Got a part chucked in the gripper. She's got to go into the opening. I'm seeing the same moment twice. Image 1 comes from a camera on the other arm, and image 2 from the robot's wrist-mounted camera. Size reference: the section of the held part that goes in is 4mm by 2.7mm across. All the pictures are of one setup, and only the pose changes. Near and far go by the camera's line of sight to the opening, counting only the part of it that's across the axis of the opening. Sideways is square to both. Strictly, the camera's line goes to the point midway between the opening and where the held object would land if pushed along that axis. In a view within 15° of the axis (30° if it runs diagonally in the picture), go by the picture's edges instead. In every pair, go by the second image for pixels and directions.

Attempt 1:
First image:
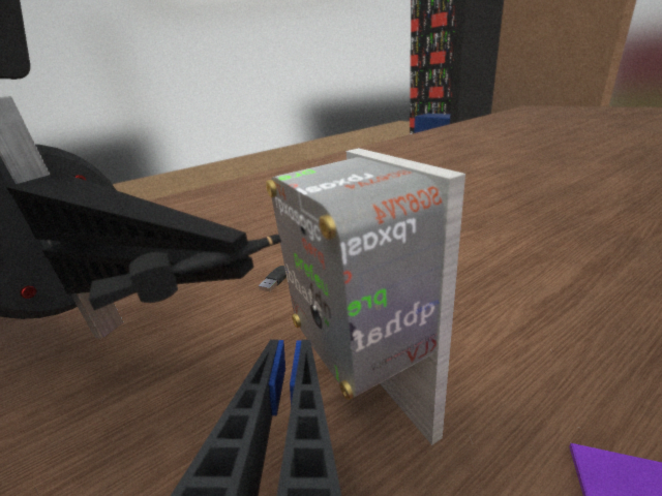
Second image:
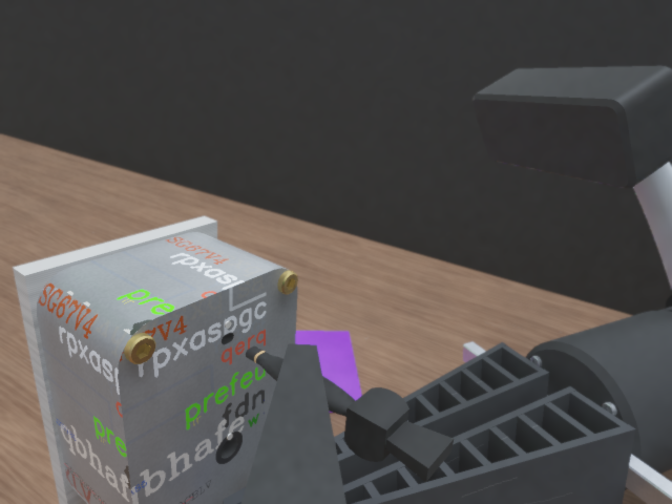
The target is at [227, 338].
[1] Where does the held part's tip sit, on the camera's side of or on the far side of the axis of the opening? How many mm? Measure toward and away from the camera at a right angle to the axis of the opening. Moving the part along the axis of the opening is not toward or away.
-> 0.0 mm

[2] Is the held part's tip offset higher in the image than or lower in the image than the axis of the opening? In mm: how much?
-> 0.0 mm

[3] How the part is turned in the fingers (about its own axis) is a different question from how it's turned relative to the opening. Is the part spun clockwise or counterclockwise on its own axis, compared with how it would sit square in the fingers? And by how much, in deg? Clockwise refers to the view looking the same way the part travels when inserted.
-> 0°

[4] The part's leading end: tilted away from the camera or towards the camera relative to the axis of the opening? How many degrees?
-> 0°

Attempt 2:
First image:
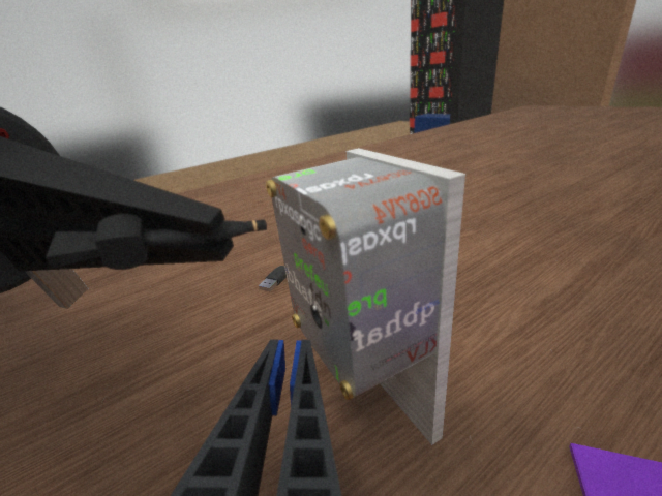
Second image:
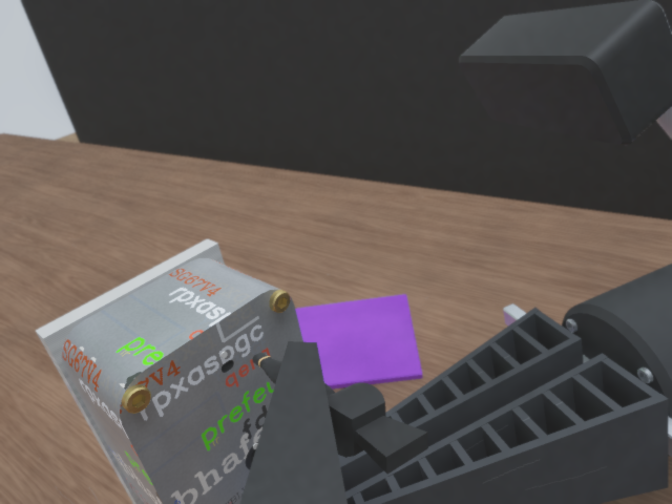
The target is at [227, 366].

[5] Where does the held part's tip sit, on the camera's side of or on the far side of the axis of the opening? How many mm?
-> 4.9 mm to the camera's side

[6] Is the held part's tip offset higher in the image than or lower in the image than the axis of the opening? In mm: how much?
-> 6.3 mm higher

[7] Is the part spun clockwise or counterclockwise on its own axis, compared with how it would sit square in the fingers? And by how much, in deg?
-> 1° counterclockwise

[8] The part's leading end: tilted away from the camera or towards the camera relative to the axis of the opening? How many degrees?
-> 9° away

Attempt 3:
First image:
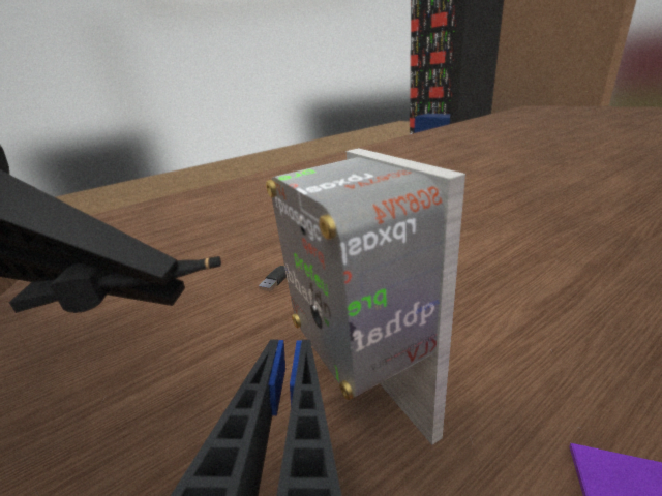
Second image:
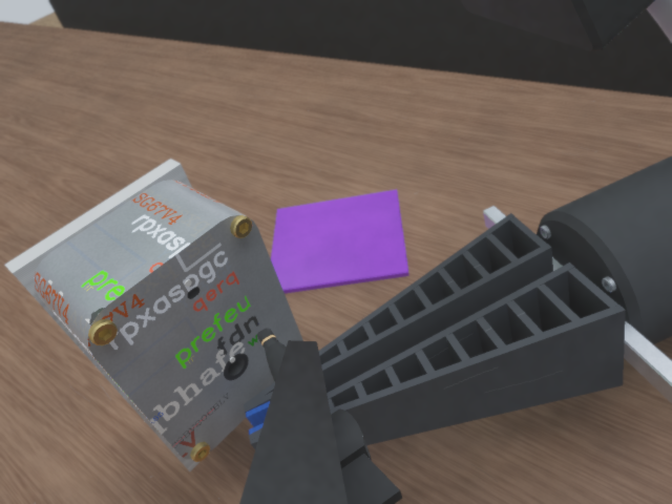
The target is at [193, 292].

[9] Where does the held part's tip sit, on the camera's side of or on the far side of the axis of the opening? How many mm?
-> 1.2 mm to the far side

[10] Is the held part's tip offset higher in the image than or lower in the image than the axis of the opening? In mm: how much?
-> 2.4 mm higher

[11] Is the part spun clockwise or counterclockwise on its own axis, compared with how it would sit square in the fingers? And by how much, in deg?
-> 24° counterclockwise

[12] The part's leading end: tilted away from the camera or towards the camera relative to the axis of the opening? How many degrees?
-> 6° away

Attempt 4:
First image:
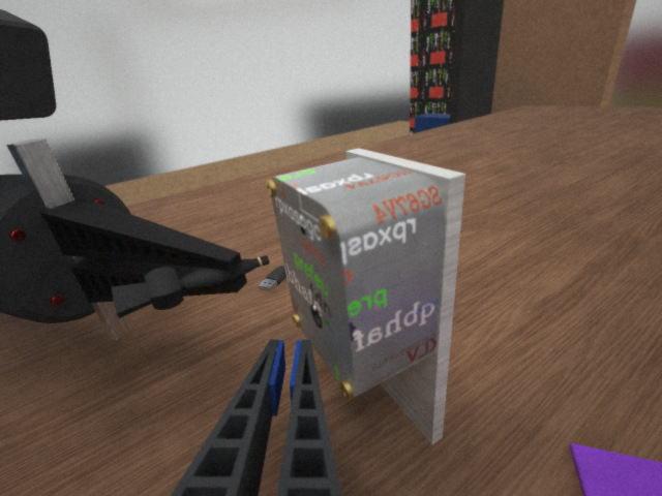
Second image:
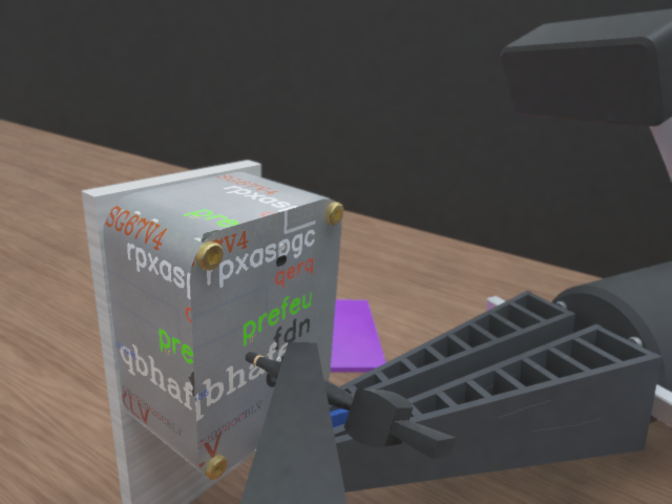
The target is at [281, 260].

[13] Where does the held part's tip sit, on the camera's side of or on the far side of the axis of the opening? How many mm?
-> 5.4 mm to the camera's side

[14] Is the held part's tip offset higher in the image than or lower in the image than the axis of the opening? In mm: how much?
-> 26.8 mm lower

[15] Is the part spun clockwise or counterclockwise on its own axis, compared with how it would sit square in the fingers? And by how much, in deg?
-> 30° clockwise
